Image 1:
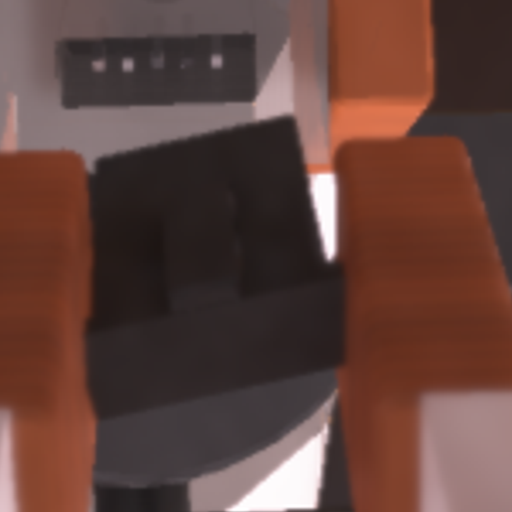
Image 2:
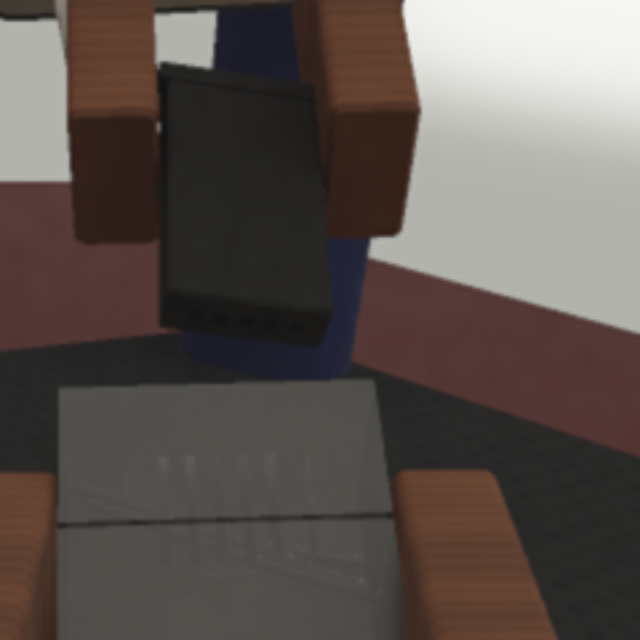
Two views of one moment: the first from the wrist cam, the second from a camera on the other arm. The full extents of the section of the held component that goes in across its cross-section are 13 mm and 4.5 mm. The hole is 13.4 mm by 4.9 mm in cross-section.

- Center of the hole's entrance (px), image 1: (157, 71)
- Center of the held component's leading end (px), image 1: (201, 166)
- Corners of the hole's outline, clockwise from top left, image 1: (54, 40), (257, 32), (259, 101), (59, 109)
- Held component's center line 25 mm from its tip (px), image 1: (218, 338)
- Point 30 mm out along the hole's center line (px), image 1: (149, 265)
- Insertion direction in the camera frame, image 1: [-0.01, -0.38, 0.93]
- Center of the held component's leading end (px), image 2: (245, 321)
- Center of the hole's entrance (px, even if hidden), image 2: (215, 442)
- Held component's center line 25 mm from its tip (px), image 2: (237, 105)
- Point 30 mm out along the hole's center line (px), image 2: (197, 160)
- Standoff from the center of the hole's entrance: 9.1 mm
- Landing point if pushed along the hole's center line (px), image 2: (253, 415)
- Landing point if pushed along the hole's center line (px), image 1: (200, 113)
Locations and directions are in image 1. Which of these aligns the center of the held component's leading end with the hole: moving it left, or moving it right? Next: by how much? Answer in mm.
Left, 2.9 mm
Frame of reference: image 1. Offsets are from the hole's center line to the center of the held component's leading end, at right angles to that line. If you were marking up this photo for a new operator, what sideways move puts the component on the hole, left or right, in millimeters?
Left, 2.9 mm
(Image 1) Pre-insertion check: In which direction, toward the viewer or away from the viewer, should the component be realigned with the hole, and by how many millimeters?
Toward the viewer, 3.0 mm
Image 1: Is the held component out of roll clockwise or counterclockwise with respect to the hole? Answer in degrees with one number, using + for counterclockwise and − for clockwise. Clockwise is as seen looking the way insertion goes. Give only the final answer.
11
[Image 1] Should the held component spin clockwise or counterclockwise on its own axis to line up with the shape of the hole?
Clockwise
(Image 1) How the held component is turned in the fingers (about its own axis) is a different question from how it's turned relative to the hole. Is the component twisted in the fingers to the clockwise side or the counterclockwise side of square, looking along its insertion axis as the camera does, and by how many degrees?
the counterclockwise side, 11 degrees
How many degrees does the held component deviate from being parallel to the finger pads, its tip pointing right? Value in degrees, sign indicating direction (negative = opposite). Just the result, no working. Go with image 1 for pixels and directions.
-2
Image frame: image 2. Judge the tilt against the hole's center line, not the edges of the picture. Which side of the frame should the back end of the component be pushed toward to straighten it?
Left
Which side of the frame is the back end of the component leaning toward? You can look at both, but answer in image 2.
Right
